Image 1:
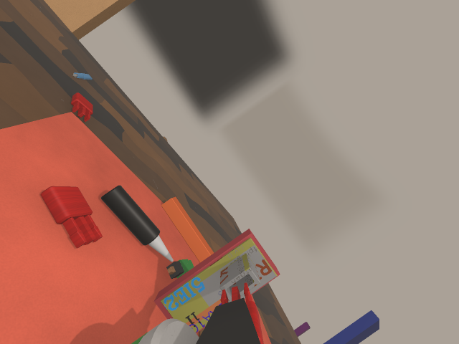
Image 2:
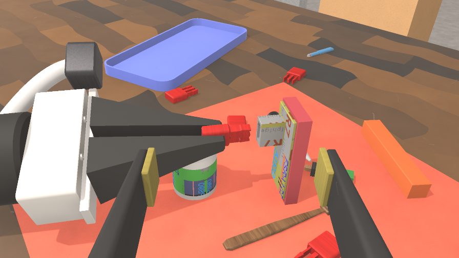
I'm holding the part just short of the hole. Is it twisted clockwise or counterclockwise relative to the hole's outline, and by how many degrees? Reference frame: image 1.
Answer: Clockwise, 17 degrees.
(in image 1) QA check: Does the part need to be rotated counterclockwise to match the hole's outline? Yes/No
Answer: Yes
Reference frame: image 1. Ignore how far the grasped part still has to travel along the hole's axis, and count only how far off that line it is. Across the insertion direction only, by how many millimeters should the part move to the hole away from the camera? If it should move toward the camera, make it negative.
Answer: +1.2 mm
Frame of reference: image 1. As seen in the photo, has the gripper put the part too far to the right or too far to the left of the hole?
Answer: It has put it too far to the left.
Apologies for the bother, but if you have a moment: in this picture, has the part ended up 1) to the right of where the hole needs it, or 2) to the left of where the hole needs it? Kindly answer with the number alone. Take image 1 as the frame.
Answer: 2
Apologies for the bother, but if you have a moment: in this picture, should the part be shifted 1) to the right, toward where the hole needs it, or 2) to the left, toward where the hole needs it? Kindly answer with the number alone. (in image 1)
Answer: 1
